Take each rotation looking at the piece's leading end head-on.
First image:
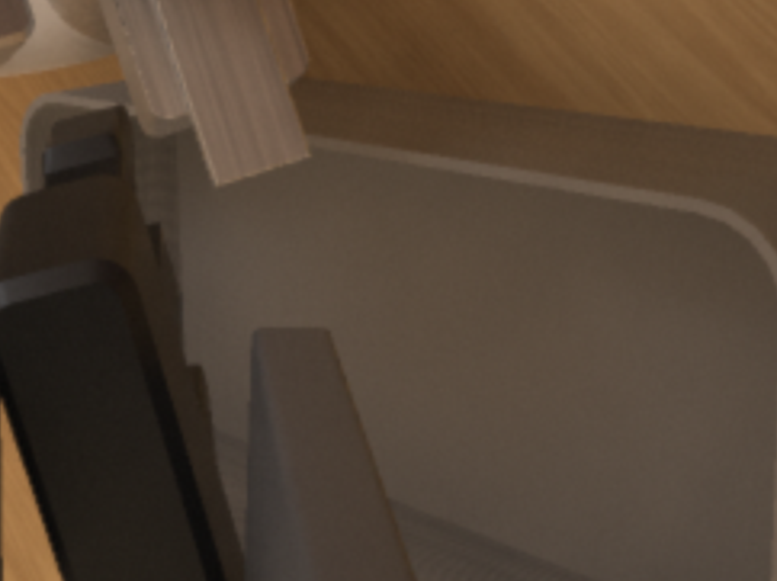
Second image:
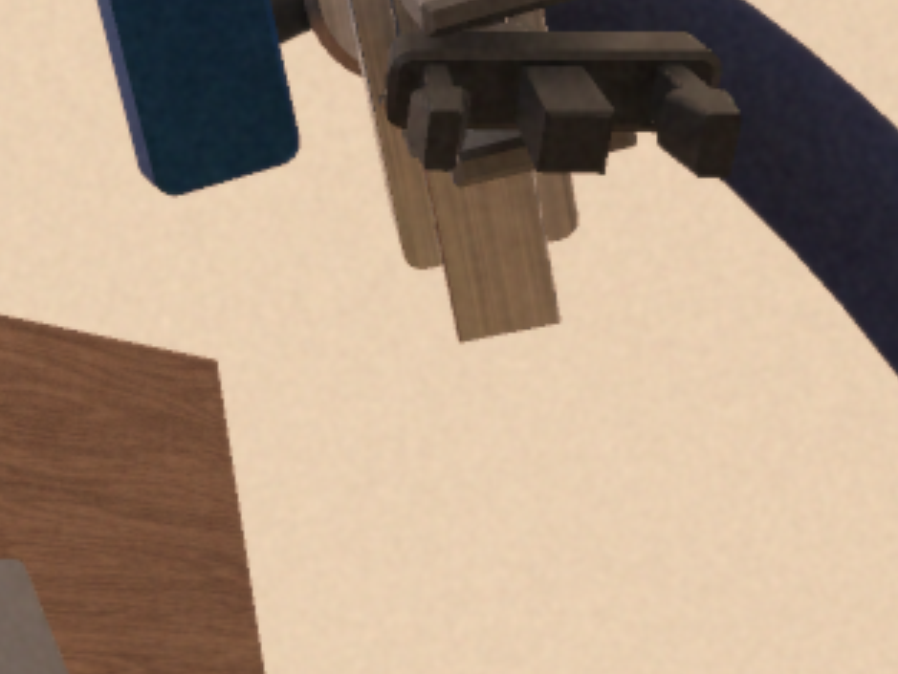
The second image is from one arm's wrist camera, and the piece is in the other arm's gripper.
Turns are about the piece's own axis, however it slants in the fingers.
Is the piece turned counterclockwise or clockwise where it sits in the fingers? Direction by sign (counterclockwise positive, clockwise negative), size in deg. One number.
-16
